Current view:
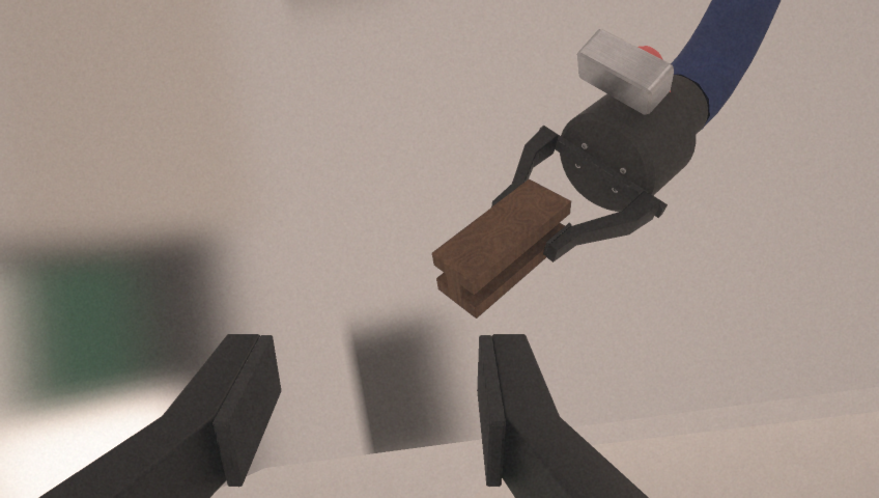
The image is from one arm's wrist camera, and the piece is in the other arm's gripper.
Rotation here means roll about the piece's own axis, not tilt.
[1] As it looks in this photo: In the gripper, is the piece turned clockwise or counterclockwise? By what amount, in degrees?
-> counterclockwise, 10°
